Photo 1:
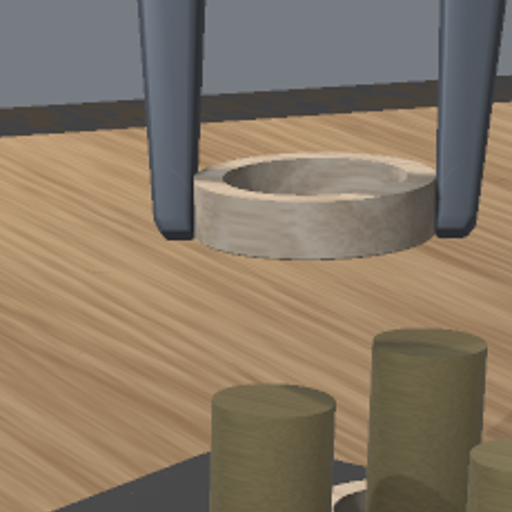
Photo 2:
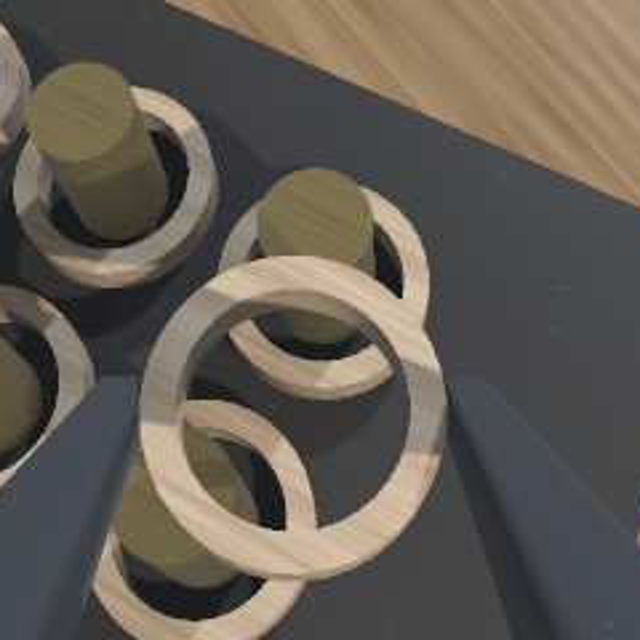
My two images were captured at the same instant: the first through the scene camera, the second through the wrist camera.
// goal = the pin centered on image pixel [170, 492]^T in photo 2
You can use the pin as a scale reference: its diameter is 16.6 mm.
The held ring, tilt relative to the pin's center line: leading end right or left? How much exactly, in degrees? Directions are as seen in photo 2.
3 degrees left
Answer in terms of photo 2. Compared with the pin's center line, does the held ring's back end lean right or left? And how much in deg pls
3 degrees right
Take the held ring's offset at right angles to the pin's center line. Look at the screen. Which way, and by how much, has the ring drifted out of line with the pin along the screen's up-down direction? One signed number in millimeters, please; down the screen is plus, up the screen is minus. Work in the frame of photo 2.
-5.5 mm
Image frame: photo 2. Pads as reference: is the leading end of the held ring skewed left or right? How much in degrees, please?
1 degree right
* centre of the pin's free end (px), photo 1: (430,342)
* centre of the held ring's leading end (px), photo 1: (315,233)
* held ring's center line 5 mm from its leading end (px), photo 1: (315,198)
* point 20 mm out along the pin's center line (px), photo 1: (437,204)
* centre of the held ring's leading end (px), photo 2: (293,419)
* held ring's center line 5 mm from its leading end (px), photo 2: (293,410)
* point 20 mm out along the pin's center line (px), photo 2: (143,465)
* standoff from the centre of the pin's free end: 16.1 mm
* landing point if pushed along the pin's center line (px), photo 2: (301,445)
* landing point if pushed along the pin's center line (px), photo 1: (311,344)
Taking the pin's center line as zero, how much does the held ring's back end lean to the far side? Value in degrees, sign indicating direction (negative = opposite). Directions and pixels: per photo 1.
0
